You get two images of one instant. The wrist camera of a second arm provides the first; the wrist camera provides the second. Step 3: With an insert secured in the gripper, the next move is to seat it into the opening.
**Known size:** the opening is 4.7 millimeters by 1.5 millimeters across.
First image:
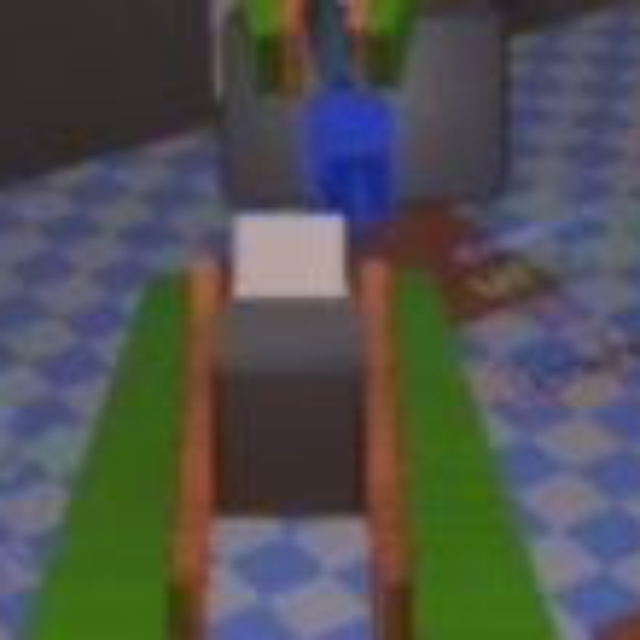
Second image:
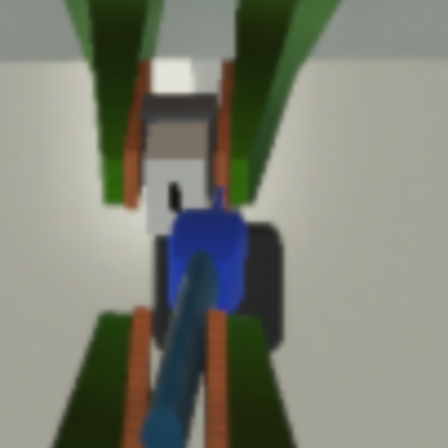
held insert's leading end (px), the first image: (368, 243)
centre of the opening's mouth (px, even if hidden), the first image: (289, 275)
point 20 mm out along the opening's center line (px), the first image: (289, 159)
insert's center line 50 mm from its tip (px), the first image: (331, 56)
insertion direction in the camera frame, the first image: [0.02, 0.37, -0.93]
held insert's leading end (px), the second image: (221, 199)
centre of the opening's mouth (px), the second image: (175, 197)
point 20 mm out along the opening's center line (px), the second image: (167, 259)
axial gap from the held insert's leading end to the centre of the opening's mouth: 19.9 mm
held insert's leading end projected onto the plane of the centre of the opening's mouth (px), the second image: (224, 141)
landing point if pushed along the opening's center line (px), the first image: (375, 362)
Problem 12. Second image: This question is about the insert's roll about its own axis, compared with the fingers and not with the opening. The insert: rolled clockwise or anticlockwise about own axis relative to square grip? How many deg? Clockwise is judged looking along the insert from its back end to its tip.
Can't tell exactly from this view: somewhere between 27° clockwise and 7° anticlockwise. A closer look or another angle would help.
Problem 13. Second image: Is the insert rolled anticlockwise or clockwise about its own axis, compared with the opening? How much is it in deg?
Unclear from this view: probably between 16° clockwise and 18° anticlockwise. I'd look again from closer, or from another side.
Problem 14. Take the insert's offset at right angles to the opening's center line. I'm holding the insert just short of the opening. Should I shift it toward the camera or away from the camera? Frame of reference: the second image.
I should shift it away from the camera.
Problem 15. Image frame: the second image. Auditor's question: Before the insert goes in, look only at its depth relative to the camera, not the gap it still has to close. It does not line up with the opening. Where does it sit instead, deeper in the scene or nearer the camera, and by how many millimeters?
Nearer the camera, 10.0 mm
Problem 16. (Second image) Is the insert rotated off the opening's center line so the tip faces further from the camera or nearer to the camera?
further
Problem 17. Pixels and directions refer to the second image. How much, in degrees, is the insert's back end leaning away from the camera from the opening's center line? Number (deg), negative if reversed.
-6
